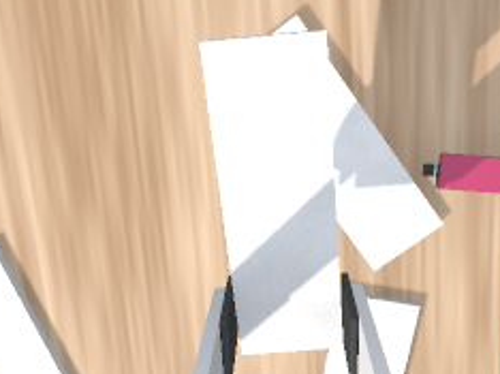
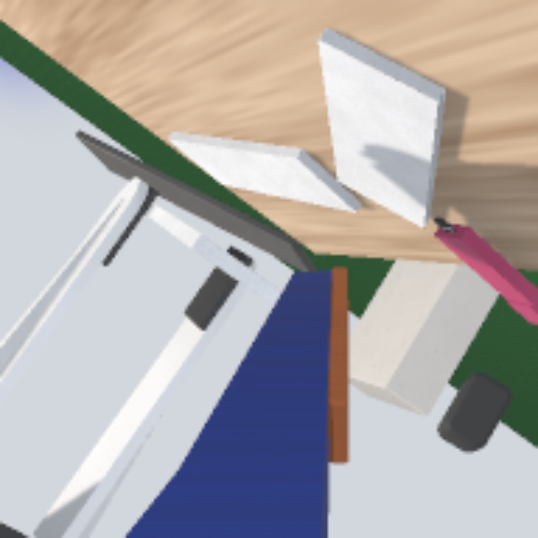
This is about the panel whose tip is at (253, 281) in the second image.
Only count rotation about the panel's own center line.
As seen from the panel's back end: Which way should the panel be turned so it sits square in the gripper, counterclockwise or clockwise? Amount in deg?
0°
